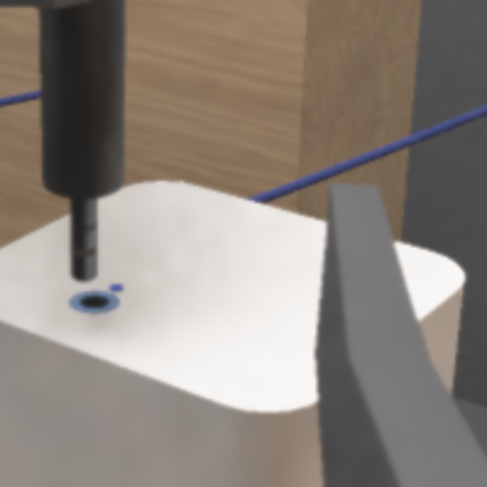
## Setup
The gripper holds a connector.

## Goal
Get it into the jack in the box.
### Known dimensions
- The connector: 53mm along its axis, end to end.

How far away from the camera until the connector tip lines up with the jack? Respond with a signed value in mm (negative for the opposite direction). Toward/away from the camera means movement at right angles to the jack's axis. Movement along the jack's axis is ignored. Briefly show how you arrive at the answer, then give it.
Lower end at (83, 278), jack at (94, 302)
Gap along the axis ≈ 6.8 mm
Pushed straight in, it lands at (84, 325)
Its miss has a component of 22.9 px towards the camera
Scale that way ≈ 3.47 px/mm
Offset = 22.9 / 3.47 = 6.6 mm
Answer: 6.6

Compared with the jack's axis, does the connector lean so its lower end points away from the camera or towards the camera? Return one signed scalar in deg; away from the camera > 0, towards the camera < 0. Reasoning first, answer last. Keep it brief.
If it were straight, the connector would be seen about 64° from end-on
It's seen about 59° from end-on
Its top leans 64 - 59 = 5° towards the camera, so its lower end points away from the camera
Answer: 5

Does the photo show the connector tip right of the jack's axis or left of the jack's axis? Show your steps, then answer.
Lower end at (83, 278), jack at (94, 302)
Gap along the axis ≈ 6.8 mm
Pushed straight in, it lands at (84, 325)
Its miss has a component of 10.3 px left
Scale that way ≈ 7.55 px/mm
Offset = 10.3 / 7.55 = 1.4 mm
Answer: left

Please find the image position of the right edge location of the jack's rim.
(109, 301)

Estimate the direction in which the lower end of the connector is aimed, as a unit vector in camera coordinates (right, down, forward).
[-0.02, 0.86, 0.51]

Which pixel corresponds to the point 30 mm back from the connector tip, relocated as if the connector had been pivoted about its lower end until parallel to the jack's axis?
(79, 52)

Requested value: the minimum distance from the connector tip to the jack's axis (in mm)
6.7 mm
